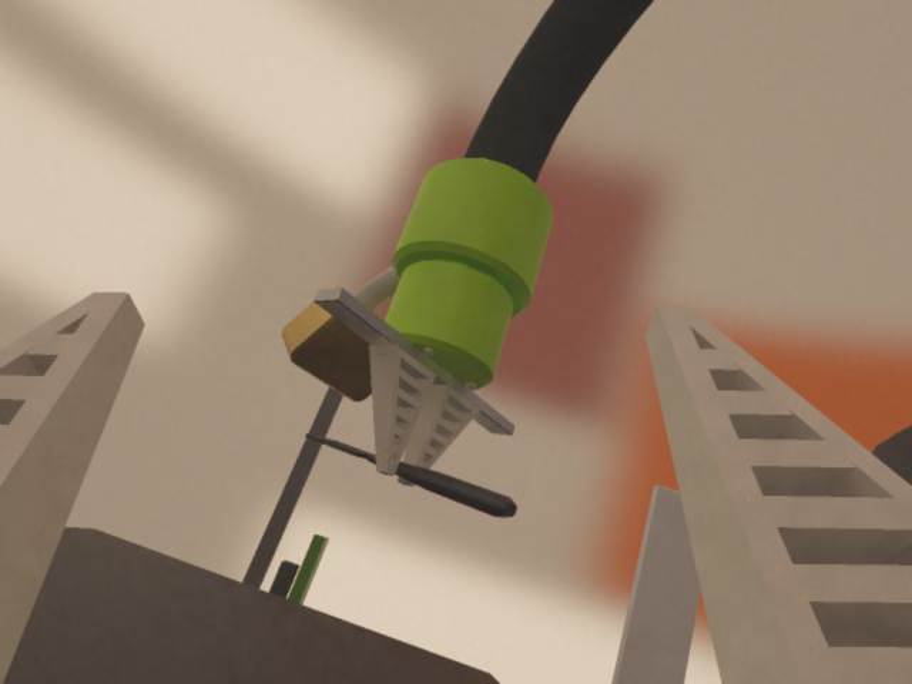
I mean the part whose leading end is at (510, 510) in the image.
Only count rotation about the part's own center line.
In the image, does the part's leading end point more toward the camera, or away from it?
Toward
